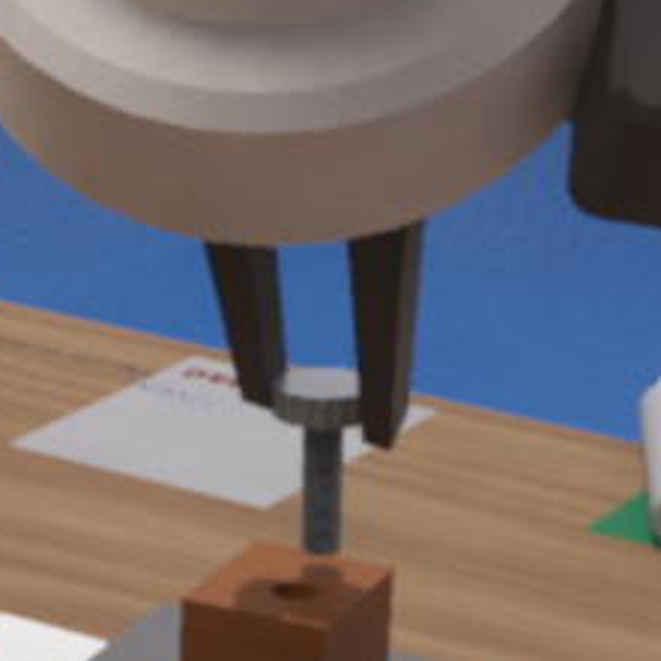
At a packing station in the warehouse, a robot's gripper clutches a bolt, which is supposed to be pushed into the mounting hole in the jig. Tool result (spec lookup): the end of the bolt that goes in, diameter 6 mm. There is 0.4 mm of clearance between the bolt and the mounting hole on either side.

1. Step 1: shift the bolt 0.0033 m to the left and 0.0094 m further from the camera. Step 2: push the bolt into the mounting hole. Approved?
No. That move goes the wrong way. Shift the bolt 0.0033 m to the left and 0.0094 m nearer to the camera. Then guide it straight in.
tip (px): (320, 549)
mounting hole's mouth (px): (294, 590)
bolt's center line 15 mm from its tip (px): (322, 449)
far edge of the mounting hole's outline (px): (295, 581)
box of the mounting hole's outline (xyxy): [270, 581, 319, 600]
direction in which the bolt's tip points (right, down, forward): [0.00, 0.93, 0.38]
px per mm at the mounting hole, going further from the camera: 2.7
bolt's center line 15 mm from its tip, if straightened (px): (326, 450)
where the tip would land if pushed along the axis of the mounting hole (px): (319, 567)
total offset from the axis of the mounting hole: 0.0099 m
